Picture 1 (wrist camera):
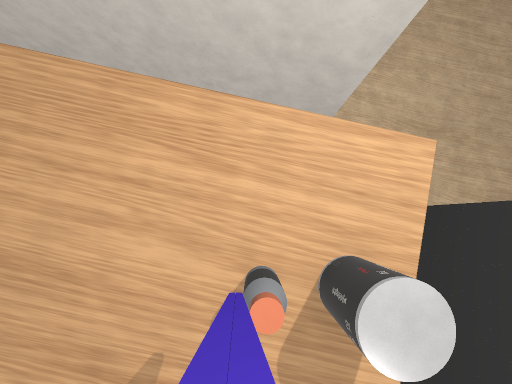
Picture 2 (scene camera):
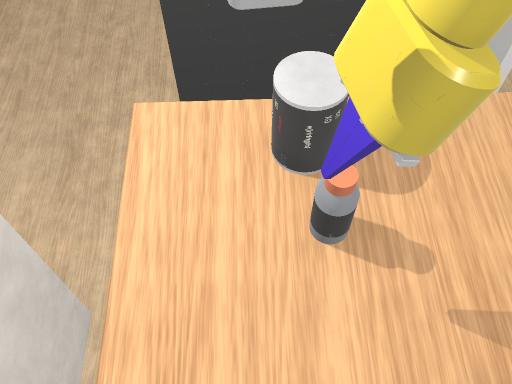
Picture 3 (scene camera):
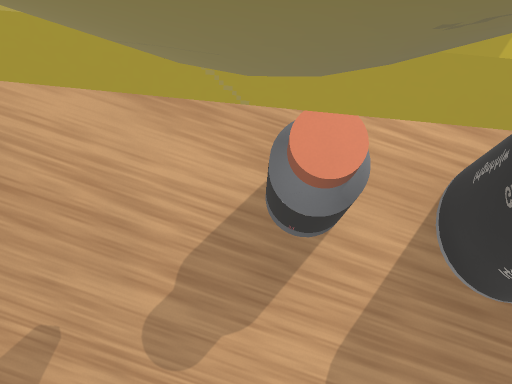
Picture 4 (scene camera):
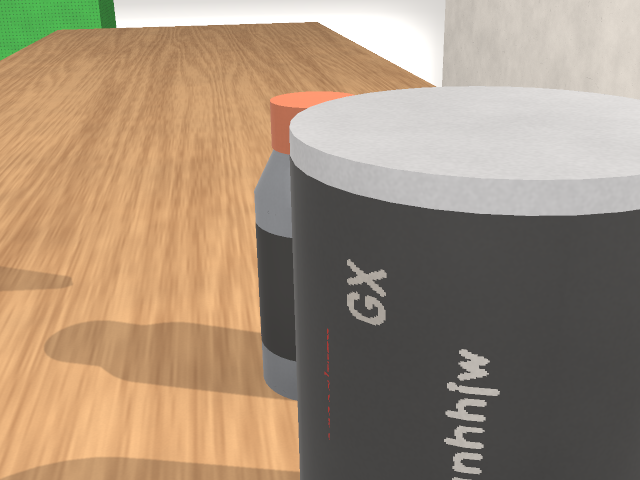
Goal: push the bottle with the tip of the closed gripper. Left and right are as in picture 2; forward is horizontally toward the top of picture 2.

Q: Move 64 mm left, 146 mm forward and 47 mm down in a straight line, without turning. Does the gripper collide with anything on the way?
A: No.
